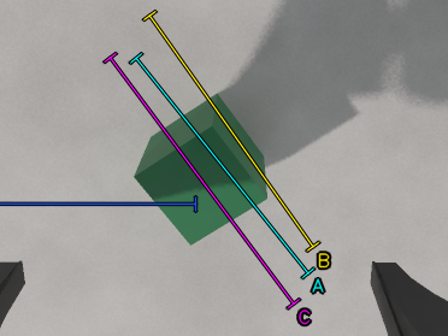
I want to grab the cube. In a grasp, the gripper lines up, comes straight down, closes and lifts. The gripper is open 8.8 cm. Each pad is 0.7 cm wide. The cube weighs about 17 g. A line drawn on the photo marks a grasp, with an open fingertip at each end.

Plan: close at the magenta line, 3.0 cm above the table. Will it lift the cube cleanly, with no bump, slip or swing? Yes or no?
No
